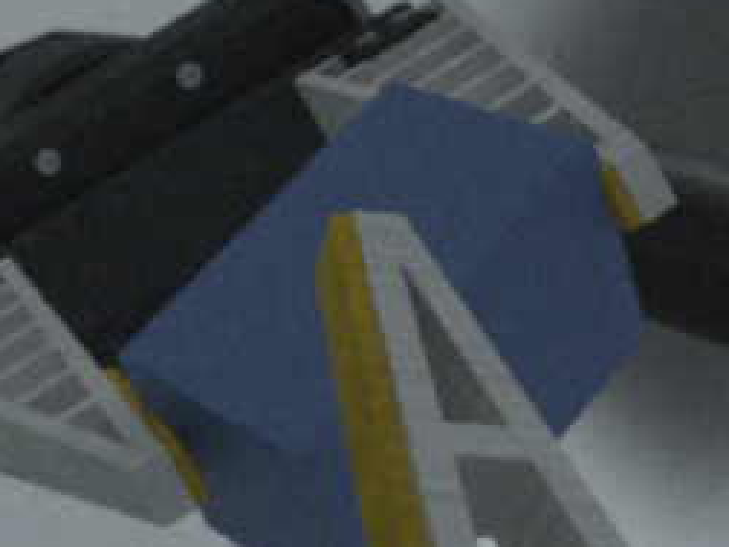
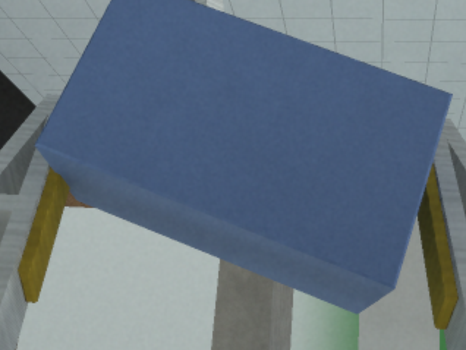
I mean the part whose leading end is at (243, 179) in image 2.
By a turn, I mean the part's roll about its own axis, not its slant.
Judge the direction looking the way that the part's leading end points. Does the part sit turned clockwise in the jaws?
Yes
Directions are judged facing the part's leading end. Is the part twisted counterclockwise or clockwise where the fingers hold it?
Counterclockwise
